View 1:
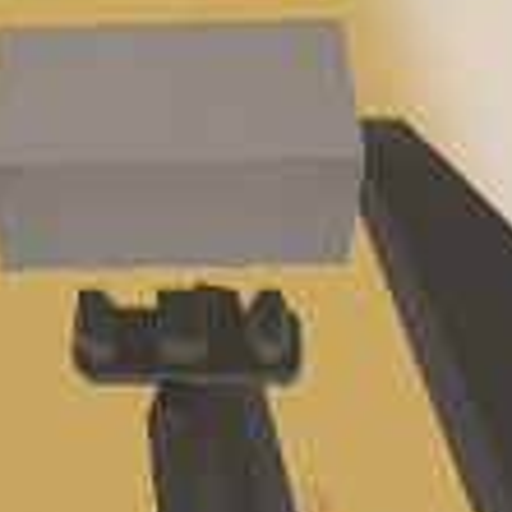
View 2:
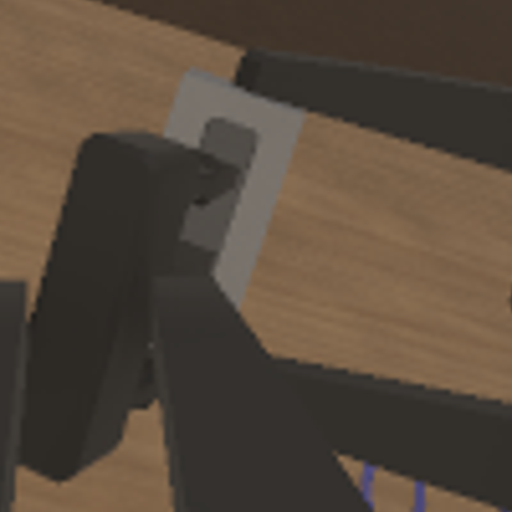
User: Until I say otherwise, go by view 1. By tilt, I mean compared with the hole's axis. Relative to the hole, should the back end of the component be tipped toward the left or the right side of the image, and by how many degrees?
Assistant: Toward the left side, 3 degrees
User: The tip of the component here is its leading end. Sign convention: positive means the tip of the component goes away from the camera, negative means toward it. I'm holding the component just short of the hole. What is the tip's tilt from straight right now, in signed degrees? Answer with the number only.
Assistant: -16
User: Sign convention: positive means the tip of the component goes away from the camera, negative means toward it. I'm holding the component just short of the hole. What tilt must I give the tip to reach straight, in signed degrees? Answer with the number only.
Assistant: 16
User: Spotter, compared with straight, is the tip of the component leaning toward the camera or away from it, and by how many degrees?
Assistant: Toward the camera, 16°
